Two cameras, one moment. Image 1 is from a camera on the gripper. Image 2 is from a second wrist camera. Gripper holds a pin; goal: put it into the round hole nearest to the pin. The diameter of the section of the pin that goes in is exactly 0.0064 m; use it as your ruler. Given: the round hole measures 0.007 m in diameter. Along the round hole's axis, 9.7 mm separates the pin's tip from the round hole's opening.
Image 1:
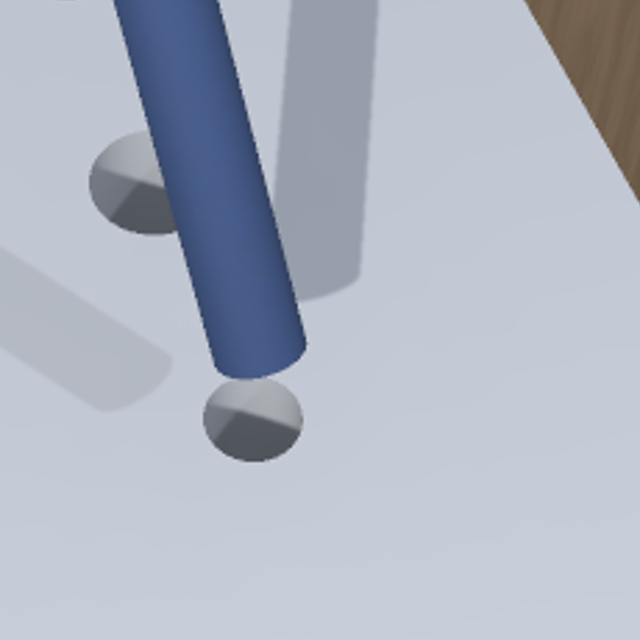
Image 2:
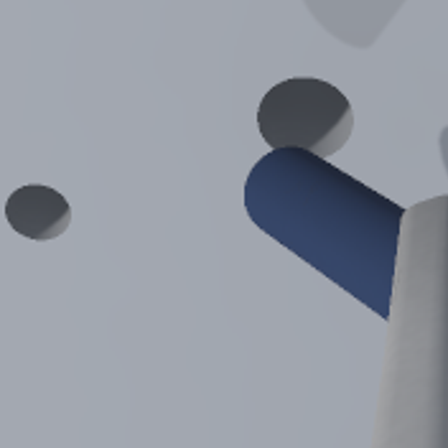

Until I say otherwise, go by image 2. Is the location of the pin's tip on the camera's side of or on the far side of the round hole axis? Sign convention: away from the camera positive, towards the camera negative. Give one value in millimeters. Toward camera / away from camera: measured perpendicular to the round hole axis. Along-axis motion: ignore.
0.3

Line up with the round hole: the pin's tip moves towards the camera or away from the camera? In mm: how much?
Towards, 0.3 mm

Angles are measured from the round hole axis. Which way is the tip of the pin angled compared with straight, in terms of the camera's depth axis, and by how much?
Away from the camera, 20°

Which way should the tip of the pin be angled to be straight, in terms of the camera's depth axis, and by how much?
Toward the camera, 20°

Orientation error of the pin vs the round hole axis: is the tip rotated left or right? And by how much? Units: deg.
Left, 22°
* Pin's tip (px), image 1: (260, 352)
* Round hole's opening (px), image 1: (253, 418)
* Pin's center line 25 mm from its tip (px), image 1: (171, 21)
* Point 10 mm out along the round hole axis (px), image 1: (257, 339)
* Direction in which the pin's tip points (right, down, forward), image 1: [0.23, 0.89, 0.38]
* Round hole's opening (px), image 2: (305, 119)
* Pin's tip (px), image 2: (287, 191)
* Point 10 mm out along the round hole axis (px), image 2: (297, 191)
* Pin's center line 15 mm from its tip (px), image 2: (369, 246)
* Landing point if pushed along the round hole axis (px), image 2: (295, 122)
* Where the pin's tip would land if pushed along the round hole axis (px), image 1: (256, 427)
